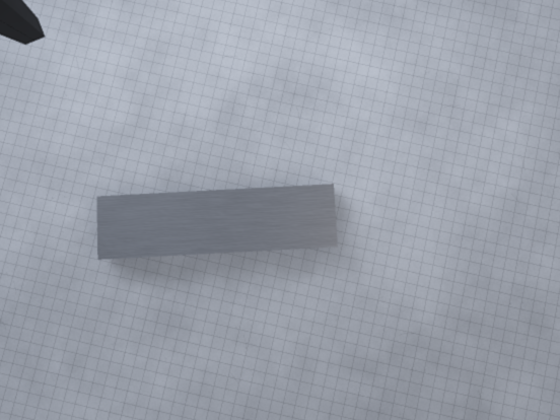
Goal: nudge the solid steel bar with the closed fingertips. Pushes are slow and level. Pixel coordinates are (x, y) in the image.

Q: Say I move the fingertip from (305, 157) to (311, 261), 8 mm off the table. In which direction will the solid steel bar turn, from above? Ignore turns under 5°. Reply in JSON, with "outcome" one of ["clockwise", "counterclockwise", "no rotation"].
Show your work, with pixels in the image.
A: In the image, it goes mostly down.
The center of mass is at (218, 221).
The push's line passes right of the center of mass.
Pushing down, right of the center of mass, turns it clockwise.
Answer: {"outcome": "clockwise"}
